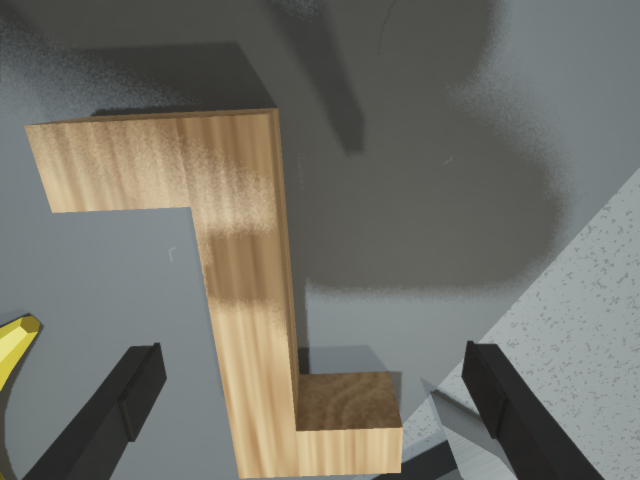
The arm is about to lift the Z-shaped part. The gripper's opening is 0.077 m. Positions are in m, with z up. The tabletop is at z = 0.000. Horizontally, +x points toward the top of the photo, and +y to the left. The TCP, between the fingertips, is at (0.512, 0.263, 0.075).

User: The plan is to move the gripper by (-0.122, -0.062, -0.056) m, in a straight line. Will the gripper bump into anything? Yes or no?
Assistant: Yes

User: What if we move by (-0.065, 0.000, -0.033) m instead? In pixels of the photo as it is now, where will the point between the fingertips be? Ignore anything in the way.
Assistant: (315, 435)

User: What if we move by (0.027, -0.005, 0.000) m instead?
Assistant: (335, 265)

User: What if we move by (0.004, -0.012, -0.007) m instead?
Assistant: (358, 328)

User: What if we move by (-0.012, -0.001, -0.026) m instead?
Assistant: (318, 336)

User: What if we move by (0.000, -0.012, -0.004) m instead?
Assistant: (358, 348)
